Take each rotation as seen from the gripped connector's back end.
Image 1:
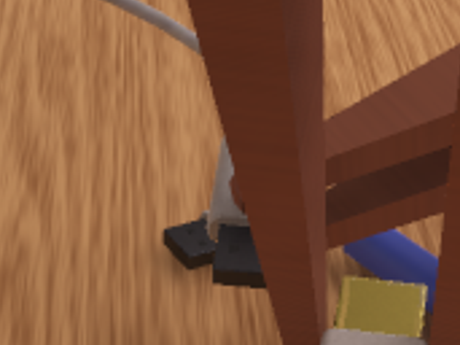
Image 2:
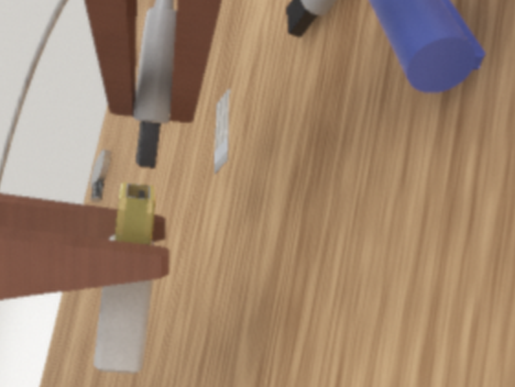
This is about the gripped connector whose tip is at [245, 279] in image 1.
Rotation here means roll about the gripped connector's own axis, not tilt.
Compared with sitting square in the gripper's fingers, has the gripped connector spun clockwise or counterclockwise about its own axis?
counterclockwise

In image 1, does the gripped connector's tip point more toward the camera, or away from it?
toward
